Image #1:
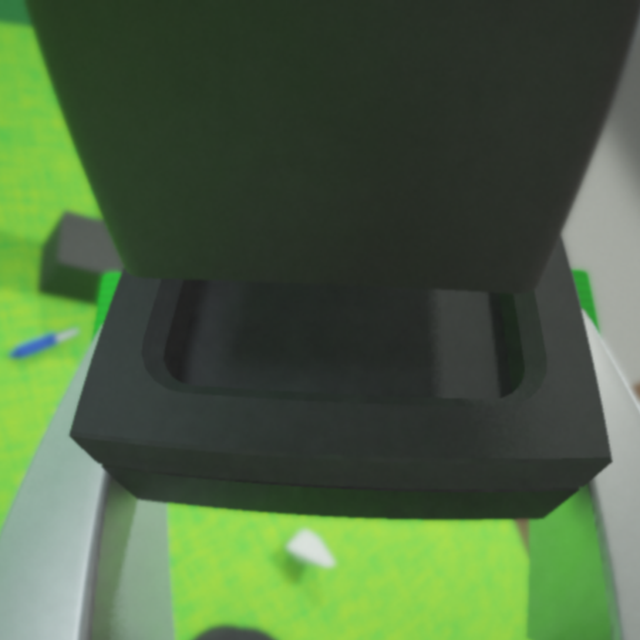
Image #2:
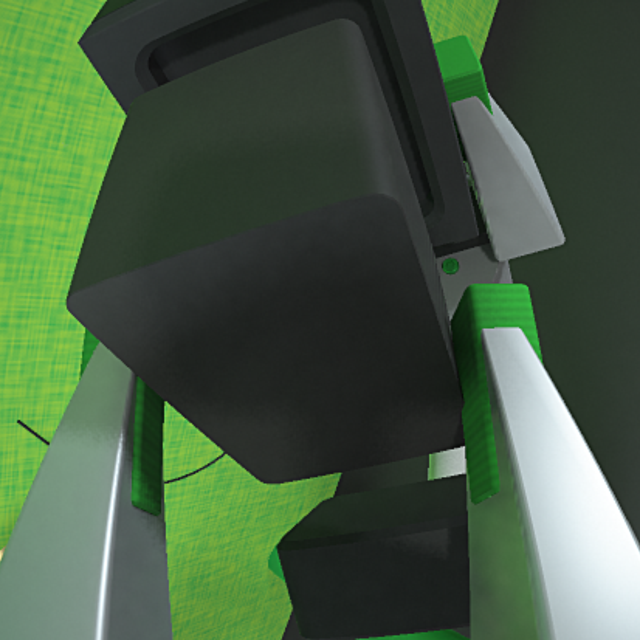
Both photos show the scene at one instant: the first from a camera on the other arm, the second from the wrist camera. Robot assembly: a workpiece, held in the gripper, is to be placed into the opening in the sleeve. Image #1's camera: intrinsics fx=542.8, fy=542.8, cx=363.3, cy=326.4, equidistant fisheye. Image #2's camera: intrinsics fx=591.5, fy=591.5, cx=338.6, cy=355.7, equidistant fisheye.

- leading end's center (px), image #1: (345, 102)
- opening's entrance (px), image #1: (353, 190)
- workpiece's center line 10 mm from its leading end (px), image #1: (346, 27)
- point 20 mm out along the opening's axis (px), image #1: (357, 58)
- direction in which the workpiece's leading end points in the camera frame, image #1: [-0.03, 0.57, 0.82]
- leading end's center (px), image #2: (299, 188)
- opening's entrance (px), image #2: (305, 144)
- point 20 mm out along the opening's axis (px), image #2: (308, 211)
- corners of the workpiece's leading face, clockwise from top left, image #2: (123, 102), (354, 13), (437, 262), (265, 308)
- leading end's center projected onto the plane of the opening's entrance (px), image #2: (298, 144)
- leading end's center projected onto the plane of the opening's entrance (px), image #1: (343, 188)
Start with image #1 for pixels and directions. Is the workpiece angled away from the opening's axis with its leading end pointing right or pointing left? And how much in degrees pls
0 deg
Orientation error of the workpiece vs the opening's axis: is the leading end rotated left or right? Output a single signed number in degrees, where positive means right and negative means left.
0
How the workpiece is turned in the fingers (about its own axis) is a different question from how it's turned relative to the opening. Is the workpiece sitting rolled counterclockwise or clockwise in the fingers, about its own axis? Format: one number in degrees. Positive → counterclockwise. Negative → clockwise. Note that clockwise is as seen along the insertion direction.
+20
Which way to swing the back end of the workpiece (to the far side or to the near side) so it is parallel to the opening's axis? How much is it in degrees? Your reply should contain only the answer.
0 deg
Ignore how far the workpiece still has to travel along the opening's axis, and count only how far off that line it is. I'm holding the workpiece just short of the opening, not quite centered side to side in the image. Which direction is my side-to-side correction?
Rightward.
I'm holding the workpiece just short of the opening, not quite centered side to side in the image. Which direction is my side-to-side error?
Leftward.
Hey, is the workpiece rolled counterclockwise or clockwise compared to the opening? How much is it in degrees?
0 deg
